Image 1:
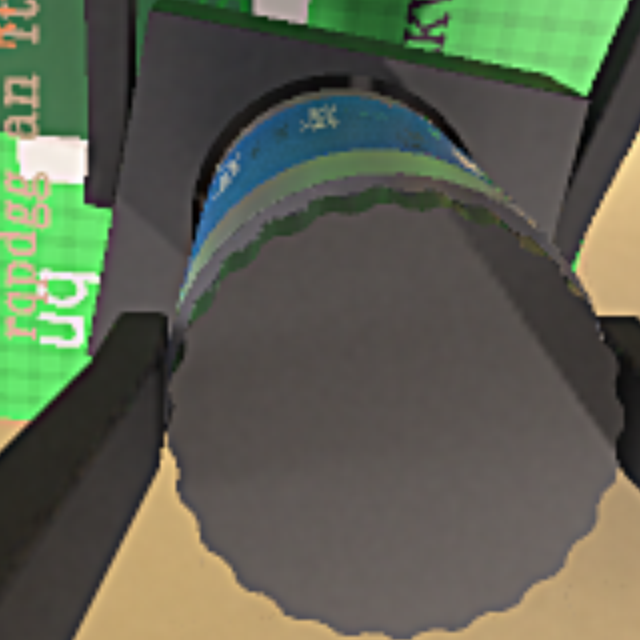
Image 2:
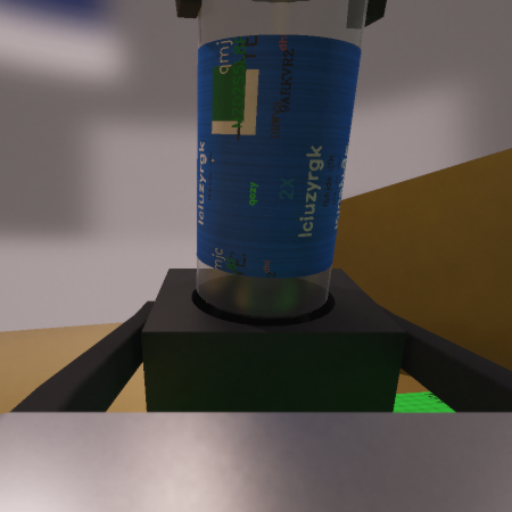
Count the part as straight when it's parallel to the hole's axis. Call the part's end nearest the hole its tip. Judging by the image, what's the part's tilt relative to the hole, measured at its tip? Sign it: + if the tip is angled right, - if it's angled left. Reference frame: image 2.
-2°
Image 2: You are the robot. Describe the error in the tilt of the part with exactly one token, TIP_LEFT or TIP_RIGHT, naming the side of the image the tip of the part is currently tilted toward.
TIP_LEFT
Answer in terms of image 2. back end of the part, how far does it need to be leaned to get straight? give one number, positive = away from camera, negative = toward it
+2°
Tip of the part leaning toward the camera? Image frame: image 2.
No
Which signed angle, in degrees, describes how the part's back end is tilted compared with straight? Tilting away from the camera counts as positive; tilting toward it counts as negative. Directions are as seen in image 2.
-2°
